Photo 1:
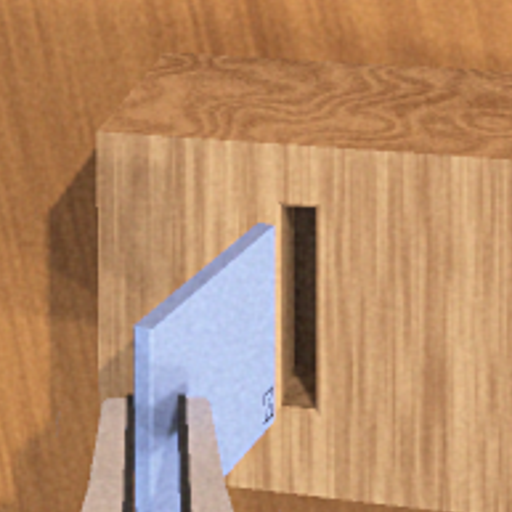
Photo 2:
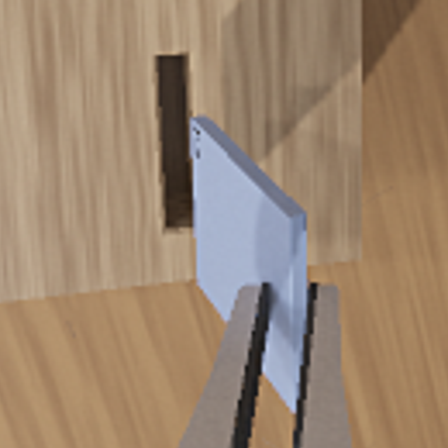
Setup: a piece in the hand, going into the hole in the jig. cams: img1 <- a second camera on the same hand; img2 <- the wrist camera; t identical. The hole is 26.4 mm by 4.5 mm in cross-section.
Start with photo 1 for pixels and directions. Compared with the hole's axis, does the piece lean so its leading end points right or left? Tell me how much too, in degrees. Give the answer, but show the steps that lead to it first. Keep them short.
Leading end at (267, 320)
30 mm back along its center line: (151, 433)
If it were straight, that would be at (219, 446)
The difference has a component of 69.1 px left
At about 9.8 px/mm, that's 69.1 / 9.8 = 7.1 mm
Its rear end leans asin(7.1 / 30) = 14° that way, so its leading end points right
Answer: Right, 14°
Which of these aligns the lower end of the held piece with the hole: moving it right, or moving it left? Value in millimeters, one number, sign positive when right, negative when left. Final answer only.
3.0
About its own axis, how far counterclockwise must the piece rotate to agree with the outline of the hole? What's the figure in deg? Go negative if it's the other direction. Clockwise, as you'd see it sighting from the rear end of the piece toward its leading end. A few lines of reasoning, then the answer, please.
Across its leading end, its midline runs from (259, 318) to (275, 322)
Matched to the hole, that would run from (259, 318) to (275, 322)
So it's rolled about 0°
Answer: 0
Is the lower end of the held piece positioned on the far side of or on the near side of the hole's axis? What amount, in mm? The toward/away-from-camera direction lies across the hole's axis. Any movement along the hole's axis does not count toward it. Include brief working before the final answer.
Photo 1: leading end at (267, 320), hole at (297, 308)
Photo 2: leading end at (201, 199), hole at (177, 144)
Let g be the gap along the axis, d the offset away from photo 1's camera, and s the offset to the right in photo 1
s ≈ -3.0 mm
In photo 1 it looks 2.6 mm out along the axis: 0.42 g + 0.91 d + 0.01 s = 2.6
In photo 2 it looks 7.8 mm out along the axis: 0.4 g - 0.82 d - 0.41 s = 7.8
Solving: g = 11.5 mm, d = -2.4 mm
Answer: Near side, 2.4 mm
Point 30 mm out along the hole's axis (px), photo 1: (258, 424)
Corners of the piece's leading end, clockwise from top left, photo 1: (259, 221), (274, 224), (275, 419), (259, 415)
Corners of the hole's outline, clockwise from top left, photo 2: (157, 57), (190, 54), (197, 228), (165, 231)
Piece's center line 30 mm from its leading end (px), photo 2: (292, 306)
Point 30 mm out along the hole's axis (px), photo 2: (197, 245)
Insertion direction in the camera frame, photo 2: [-0.23, -0.25, 0.94]
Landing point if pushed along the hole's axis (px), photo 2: (193, 164)
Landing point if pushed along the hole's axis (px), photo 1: (281, 282)
